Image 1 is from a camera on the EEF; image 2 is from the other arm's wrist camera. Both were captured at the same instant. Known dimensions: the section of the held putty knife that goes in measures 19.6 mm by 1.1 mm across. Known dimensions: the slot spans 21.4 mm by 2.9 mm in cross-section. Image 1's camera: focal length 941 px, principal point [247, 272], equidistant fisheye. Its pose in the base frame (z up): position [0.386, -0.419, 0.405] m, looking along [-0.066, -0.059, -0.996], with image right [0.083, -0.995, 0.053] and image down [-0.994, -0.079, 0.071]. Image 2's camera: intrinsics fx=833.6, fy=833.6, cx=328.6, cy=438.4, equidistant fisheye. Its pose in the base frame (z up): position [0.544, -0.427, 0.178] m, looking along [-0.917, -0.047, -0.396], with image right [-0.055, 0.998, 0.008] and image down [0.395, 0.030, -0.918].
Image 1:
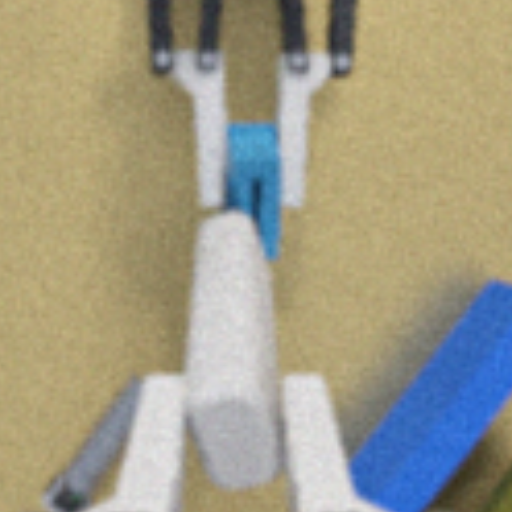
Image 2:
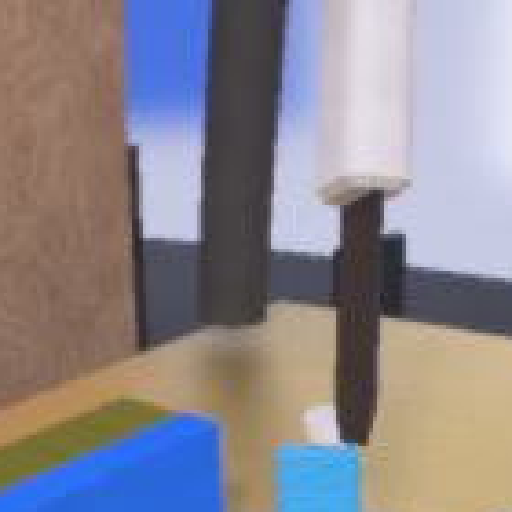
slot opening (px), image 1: [256, 210]
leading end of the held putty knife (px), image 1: [234, 190]
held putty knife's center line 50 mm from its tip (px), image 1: [234, 253]
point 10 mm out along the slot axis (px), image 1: [258, 222]
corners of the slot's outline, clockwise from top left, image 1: [252, 178], [262, 178], [259, 240], [250, 240]
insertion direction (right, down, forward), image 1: [-0.07, -0.43, 0.90]
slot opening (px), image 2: [317, 447]
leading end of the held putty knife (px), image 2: [353, 444]
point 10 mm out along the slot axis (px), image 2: [315, 398]
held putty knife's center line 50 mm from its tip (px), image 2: [361, 196]
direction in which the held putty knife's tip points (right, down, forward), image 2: [-0.03, 1.00, 0.06]
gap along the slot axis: 1 mm
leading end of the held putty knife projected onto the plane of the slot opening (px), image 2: [353, 447]
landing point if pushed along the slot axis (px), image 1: [234, 189]
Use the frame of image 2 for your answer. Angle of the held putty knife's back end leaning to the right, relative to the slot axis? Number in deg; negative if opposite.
3
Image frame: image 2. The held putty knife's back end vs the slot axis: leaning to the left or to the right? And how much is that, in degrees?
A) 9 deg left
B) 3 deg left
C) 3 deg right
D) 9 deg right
C
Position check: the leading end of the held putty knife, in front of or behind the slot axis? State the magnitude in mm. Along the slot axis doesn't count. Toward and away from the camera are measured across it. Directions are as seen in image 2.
in front, 7 mm
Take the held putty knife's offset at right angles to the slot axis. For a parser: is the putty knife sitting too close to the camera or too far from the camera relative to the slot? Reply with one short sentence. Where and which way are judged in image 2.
It is too close to the camera.
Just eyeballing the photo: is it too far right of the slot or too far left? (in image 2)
It's too far right.
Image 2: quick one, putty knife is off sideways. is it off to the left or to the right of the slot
to the right
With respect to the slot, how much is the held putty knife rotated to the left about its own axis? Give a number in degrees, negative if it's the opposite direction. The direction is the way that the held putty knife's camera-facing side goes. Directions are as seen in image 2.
-20
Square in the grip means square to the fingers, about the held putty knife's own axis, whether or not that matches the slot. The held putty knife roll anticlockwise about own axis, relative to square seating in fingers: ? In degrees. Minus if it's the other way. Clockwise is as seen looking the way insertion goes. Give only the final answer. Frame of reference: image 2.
18
